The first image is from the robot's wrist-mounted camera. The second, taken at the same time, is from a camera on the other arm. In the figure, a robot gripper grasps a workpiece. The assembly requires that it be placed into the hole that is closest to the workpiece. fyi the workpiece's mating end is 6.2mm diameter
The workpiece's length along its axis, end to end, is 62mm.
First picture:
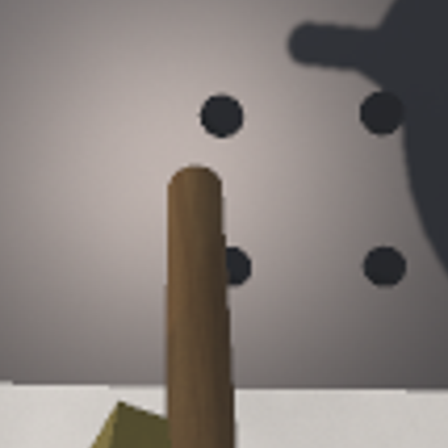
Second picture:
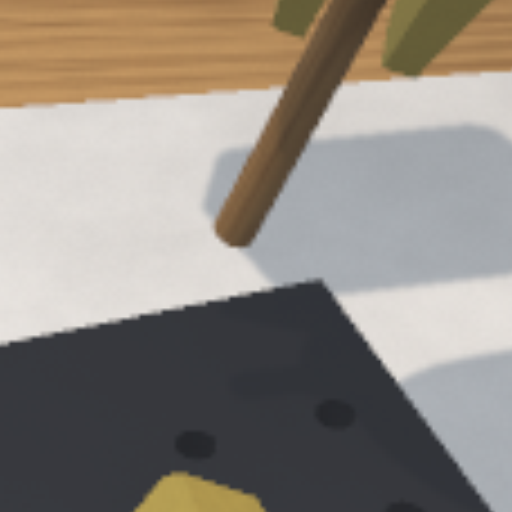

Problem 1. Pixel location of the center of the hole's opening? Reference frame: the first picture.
(221, 116)

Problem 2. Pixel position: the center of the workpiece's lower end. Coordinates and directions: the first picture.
(195, 188)

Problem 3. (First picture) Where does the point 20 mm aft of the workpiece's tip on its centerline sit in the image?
(197, 293)

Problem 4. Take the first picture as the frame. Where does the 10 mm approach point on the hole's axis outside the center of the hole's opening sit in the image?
(210, 130)

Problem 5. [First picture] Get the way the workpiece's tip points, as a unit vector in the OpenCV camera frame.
[-0.01, -0.62, 0.79]

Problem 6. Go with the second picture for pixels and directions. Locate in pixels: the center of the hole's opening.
(195, 444)

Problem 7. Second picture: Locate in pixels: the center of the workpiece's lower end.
(234, 231)

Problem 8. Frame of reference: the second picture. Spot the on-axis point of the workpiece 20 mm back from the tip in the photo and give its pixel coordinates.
(281, 142)

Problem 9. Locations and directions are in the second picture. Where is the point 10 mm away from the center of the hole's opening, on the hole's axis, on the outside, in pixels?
(199, 397)

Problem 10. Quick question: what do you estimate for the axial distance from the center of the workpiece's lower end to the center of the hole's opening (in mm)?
41.8 mm

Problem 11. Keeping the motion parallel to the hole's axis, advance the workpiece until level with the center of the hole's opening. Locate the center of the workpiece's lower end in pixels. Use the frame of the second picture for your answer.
(216, 440)

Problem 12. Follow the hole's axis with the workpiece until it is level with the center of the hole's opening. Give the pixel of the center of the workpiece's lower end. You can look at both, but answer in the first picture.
(244, 116)

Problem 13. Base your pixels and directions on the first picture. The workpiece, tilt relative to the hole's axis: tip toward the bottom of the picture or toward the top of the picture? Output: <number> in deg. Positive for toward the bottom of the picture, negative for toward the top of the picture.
-16

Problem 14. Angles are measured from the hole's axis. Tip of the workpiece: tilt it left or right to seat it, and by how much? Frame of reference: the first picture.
Right by 10°

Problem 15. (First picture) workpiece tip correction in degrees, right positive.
10

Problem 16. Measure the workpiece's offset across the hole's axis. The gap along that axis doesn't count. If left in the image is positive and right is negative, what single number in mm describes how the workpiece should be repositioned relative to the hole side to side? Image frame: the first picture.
+3.5 mm

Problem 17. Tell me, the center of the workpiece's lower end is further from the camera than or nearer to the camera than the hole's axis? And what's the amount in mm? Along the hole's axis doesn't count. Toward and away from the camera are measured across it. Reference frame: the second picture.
further, 1.4 mm
